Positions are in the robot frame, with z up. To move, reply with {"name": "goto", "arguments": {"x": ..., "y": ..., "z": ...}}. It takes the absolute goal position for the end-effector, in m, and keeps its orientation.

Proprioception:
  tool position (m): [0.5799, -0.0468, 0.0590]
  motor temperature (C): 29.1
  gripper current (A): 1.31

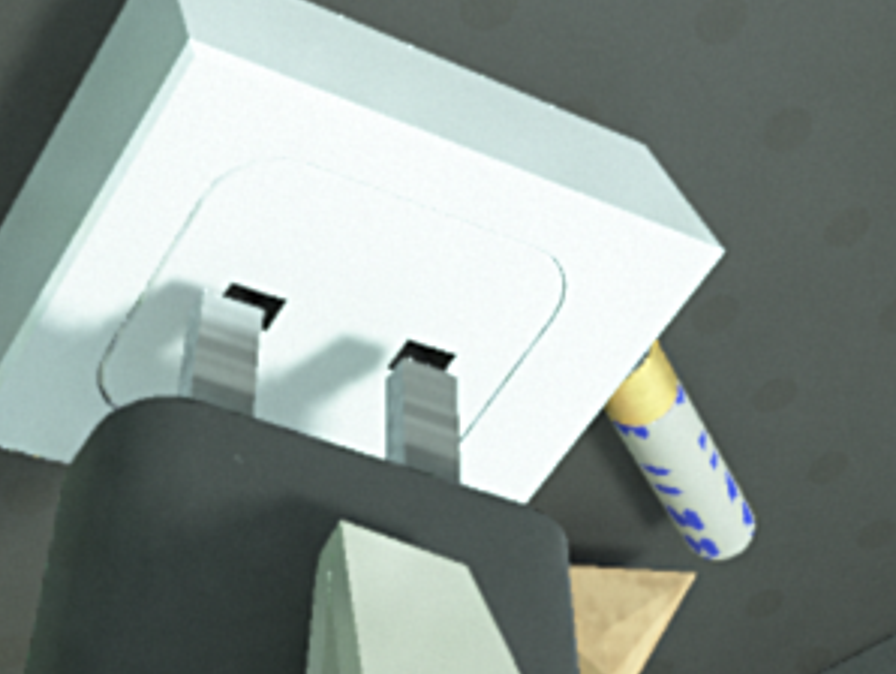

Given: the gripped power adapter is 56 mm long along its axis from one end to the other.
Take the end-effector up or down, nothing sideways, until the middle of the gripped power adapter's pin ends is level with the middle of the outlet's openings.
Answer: {"name": "goto", "arguments": {"x": 0.5799, "y": -0.0468, "z": 0.0537}}
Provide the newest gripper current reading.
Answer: 1.31 A
